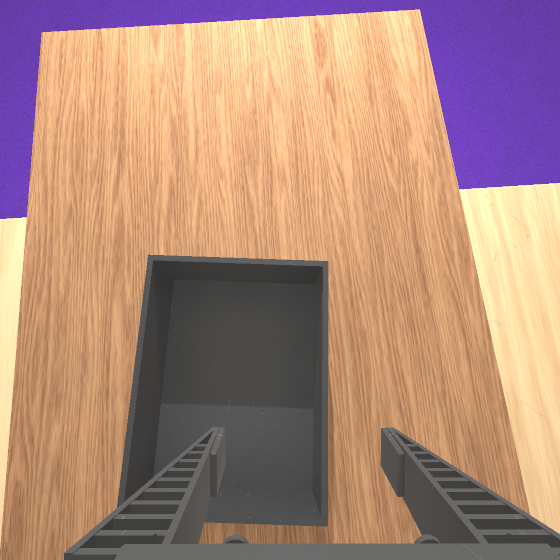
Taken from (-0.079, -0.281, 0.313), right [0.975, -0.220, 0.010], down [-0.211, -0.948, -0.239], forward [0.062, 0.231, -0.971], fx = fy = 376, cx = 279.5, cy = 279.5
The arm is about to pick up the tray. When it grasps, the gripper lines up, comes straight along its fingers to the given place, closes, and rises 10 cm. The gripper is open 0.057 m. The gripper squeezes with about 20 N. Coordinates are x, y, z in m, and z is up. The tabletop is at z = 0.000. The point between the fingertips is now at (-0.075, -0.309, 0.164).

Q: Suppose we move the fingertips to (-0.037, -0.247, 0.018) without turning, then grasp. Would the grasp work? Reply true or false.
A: true

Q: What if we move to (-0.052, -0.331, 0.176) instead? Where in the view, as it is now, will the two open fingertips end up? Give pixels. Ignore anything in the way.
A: (304, 507) and (478, 507)

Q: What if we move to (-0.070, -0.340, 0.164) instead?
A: (258, 534) and (420, 534)

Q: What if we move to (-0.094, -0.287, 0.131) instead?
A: (185, 392) and (308, 392)

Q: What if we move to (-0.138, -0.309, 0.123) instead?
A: (104, 461) and (227, 461)
